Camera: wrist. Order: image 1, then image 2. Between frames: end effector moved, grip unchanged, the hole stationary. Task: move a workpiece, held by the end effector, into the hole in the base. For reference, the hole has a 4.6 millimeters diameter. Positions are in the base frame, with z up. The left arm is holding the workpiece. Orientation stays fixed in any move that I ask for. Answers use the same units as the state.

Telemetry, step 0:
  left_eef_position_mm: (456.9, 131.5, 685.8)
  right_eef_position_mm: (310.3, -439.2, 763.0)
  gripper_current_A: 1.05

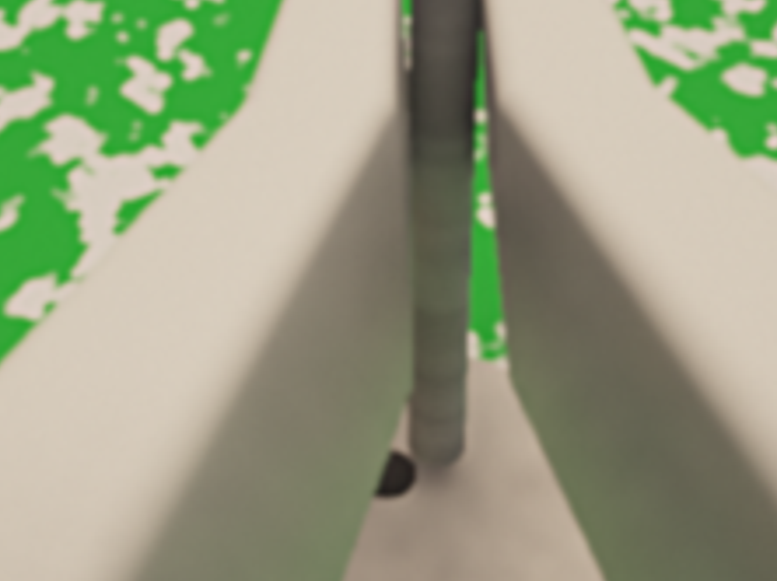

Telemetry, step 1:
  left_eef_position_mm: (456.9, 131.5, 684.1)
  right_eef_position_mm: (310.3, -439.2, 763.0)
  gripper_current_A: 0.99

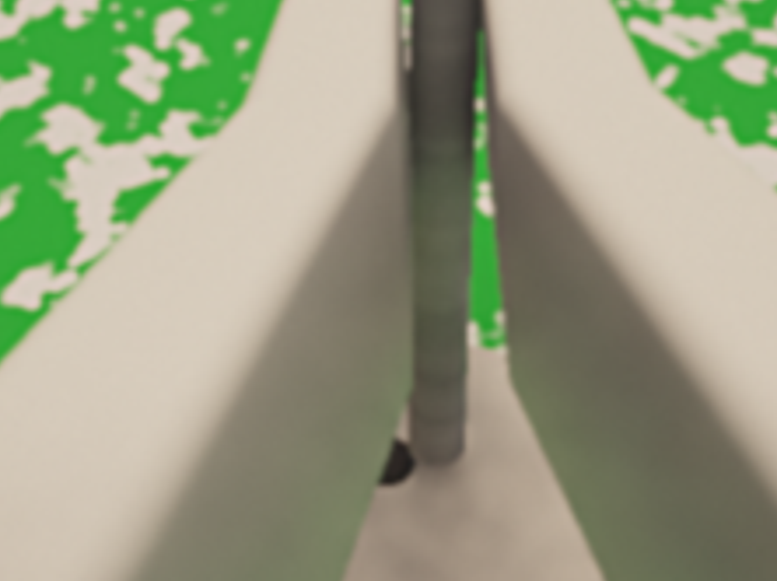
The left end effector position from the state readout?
(456.9, 131.5, 684.1)
